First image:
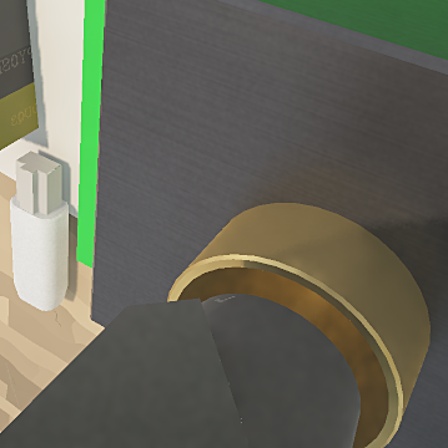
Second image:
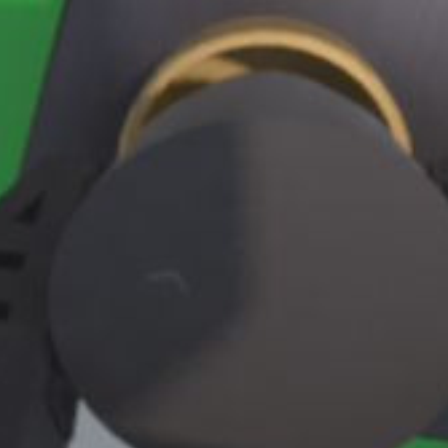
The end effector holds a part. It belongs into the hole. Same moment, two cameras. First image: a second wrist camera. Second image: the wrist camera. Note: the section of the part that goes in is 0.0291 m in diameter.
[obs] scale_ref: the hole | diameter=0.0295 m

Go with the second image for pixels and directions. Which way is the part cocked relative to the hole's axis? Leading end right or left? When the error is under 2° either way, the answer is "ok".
ok

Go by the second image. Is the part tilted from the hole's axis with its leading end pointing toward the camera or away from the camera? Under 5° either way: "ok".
ok
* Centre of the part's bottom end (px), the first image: [266, 373]
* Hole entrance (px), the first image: [272, 365]
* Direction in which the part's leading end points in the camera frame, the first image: [0.51, -0.42, 0.75]
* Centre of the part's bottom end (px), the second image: [264, 177]
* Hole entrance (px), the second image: [264, 173]
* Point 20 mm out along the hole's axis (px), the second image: [264, 239]
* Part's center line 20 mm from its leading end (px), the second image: [265, 244]
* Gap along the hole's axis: 1.5 mm
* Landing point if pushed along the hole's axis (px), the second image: [264, 173]
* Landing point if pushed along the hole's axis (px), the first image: [271, 365]
